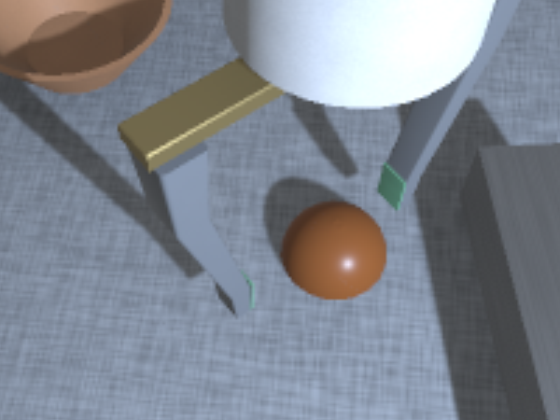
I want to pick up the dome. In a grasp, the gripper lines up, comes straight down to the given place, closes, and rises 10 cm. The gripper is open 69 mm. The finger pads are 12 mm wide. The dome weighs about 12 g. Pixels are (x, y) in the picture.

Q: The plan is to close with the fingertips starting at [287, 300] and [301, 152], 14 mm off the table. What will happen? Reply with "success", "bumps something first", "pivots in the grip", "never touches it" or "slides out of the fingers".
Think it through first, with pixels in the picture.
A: Way in: clear.
The fingers overlap it by 4 mm from their tips.
They meet a corner or a slope.
That's too steep for friction to hold.
Answer: slides out of the fingers
